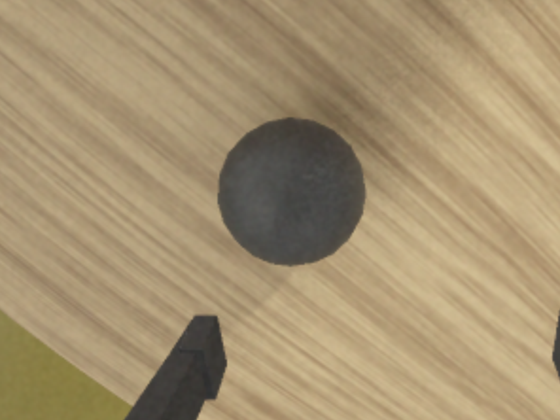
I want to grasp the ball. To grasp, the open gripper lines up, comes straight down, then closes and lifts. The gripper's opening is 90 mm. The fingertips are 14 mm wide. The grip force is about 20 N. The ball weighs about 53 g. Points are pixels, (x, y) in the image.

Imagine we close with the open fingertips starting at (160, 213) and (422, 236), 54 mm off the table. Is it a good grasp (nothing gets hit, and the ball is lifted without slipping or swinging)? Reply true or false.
false
